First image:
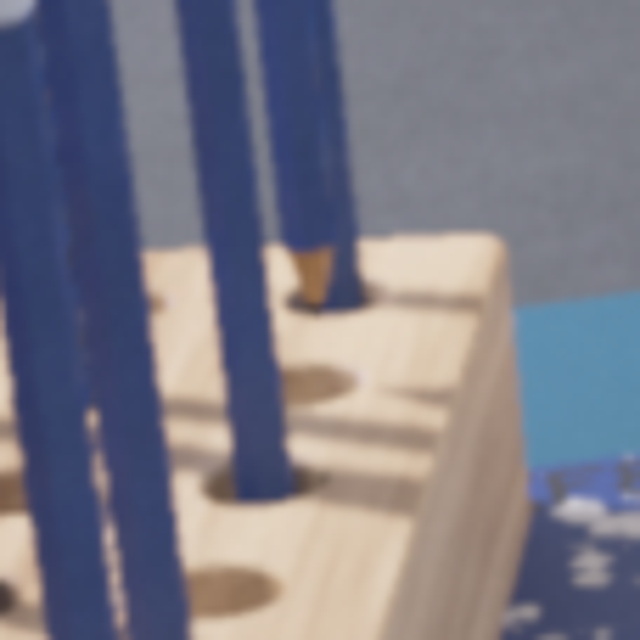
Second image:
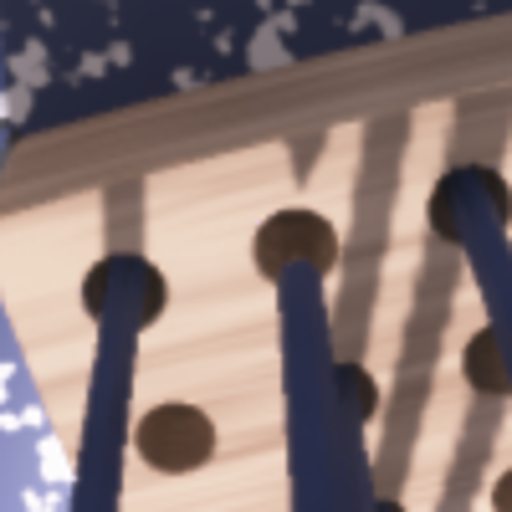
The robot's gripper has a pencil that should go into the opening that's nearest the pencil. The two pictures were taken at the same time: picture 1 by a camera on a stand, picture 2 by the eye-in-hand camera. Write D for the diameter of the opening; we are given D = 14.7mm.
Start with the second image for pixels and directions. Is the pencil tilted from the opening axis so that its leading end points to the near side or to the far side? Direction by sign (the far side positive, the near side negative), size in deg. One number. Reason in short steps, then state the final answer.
If it were straight, the pencil would be seen about 24° from end-on
It's seen about 24° from end-on
Its tail end leans 24 - 24 = 0°
=> 0

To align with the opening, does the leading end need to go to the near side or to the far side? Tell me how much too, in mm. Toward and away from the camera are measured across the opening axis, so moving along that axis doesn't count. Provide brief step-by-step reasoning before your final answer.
The second image: leading end at x=296, y=254, opening at x=296, y=248
The first image: leading end at x=317, y=319, opening at x=303, y=383
Let g be the gap along the axis, d the offset away from the second image's camera, and s the offset to the right in the second image
s ≈ 0.0 mm
In the second image it looks 1.0 mm out along the axis: 0.4 g + 0.92 d = 1.0
In the first image it looks 7.7 mm out along the axis: 0.93 g + 0.13 d - 0.34 s = 7.7
Solving: g = 8.7 mm, d = -2.7 mm
=> Far side, 2.7 mm

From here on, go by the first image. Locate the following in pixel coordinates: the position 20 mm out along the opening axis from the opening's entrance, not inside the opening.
x=286, y=233

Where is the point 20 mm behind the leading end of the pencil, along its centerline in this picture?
x=300, y=166

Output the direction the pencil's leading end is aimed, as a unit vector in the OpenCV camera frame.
[0.12, 0.90, 0.41]

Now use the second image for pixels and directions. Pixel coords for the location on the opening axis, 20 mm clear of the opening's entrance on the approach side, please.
x=301, y=299

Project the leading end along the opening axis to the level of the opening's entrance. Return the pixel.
x=294, y=233

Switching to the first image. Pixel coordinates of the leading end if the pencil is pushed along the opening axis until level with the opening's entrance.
x=324, y=383

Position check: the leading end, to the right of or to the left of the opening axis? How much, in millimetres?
Right, 2.6 mm

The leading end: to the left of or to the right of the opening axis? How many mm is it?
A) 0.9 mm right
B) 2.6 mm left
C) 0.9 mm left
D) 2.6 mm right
D
